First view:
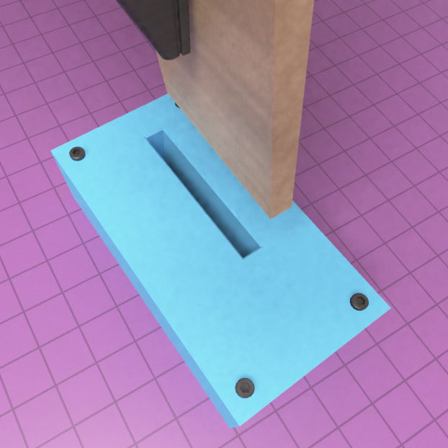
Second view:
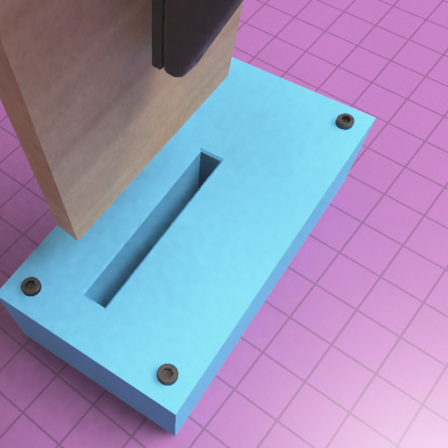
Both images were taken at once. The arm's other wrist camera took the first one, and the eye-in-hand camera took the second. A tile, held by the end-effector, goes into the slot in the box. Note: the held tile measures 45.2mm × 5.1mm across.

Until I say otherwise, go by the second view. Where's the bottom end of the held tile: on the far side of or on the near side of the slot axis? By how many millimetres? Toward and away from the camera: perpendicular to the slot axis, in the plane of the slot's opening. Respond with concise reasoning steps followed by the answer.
The second view: leading end at [145, 148], slot at [156, 222]
The first view: leading end at [223, 144], slot at [200, 188]
Let g be the gap along the axis, d the offset away from the second view's camera, and s the offset to the right in the second view
s ≈ -1.2 mm
In the second view it looks 14.0 mm out along the axis: 0.58 g + 0.82 d + 0.01 s = 14.0
In the first view it looks 9.9 mm out along the axis: 0.57 g - 0.22 d - 0.79 s = 9.9
Solving: g = 17.5 mm, d = 4.7 mm
Answer: 4.7 mm to the far side
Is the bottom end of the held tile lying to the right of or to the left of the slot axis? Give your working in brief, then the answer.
Leading end at [145, 148], slot at [156, 222]
Gap along the axis ≈ 17.6 mm
Pushed straight in, it lands at [149, 205]
Its miss has a component of 5.2 px left
Scale that way ≈ 4.48 px/mm
Offset = 5.2 / 4.48 = 1.2 mm
Answer: Left
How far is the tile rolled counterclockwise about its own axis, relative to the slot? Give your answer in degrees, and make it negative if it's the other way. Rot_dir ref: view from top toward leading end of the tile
-5
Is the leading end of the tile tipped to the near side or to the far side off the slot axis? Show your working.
Leading end at [145, 148]
20 mm back along its center line: [143, 68]
If it were straight, that would be at [138, 51]
The difference has a component of 15.9 px to the near side
At about 4.65 px/mm, that's 15.9 / 4.65 = 3.4 mm
Its top leans asin(3.4 / 20) = 10° that way, so its leading end points to the far side
Answer: Far side
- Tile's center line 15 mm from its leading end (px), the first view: [215, 89]
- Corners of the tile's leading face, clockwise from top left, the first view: [167, 93], [185, 83], [291, 207], [270, 219]
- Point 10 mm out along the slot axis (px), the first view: [200, 164]
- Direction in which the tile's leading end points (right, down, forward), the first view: [0.14, 0.41, 0.90]
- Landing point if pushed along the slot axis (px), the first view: [218, 189]
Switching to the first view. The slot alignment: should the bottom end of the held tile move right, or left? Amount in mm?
4.9 mm left
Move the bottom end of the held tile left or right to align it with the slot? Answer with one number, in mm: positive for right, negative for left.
-4.9
